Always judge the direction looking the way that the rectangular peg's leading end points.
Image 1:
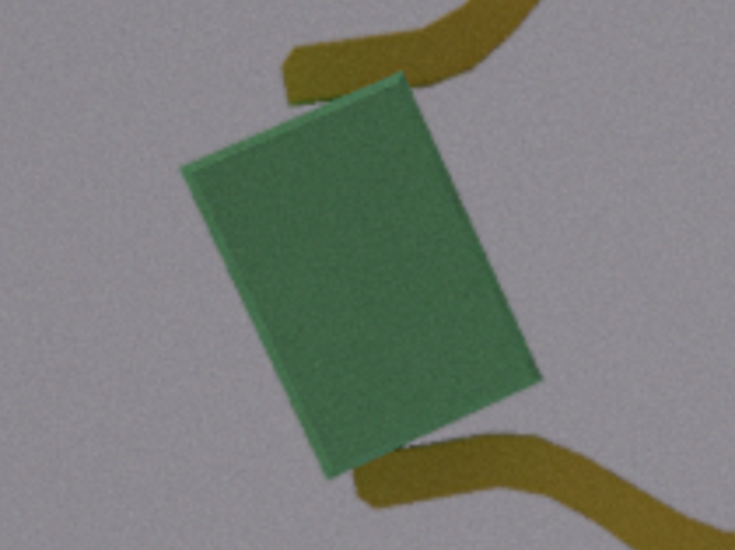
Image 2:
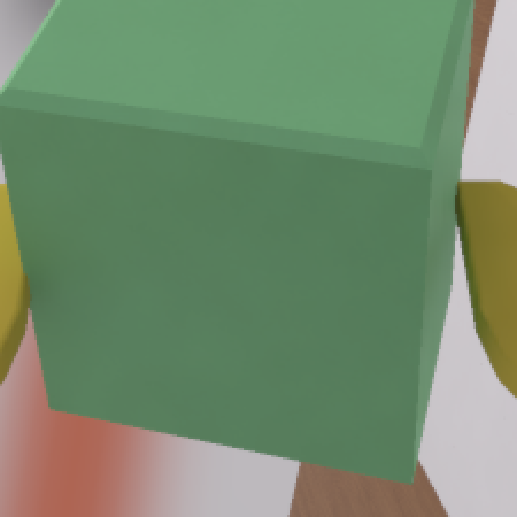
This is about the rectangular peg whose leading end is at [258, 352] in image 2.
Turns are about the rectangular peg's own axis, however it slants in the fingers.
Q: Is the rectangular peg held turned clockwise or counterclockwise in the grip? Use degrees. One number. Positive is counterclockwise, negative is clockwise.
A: -15
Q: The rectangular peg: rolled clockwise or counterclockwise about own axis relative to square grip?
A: clockwise
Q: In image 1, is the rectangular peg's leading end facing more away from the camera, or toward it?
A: toward
